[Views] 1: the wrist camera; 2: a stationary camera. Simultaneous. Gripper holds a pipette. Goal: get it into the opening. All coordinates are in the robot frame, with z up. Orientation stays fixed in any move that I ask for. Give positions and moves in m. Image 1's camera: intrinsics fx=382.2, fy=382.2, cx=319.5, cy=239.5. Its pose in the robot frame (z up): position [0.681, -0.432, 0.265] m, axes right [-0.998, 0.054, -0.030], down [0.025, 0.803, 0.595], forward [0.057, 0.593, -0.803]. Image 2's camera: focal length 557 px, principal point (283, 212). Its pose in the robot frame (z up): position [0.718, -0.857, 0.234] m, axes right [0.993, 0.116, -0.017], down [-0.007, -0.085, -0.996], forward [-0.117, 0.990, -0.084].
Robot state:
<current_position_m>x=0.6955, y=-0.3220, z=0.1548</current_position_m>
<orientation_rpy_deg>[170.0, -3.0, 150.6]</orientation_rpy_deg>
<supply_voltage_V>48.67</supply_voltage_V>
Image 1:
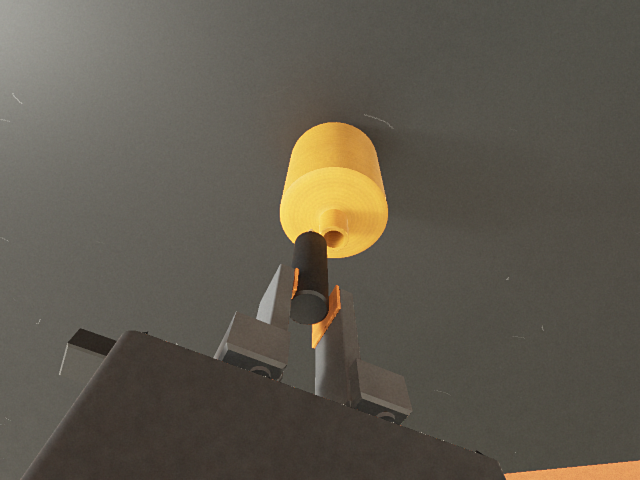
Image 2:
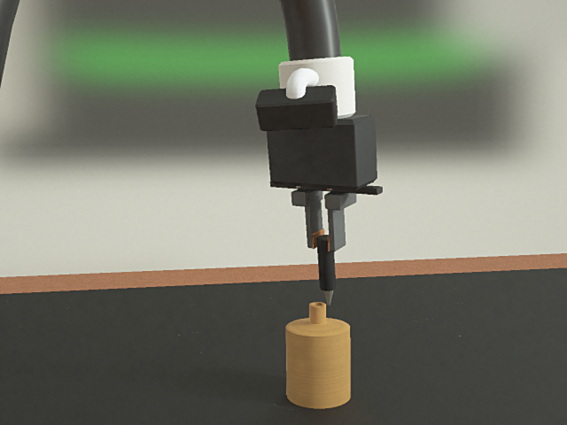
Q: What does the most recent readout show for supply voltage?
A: 48.67 V

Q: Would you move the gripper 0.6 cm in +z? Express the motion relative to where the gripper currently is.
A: x=0.0000, y=0.0000, z=0.0060

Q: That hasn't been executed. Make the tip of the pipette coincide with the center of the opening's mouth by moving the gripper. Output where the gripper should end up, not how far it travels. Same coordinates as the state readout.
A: x=0.6837, y=-0.3146, z=0.1531
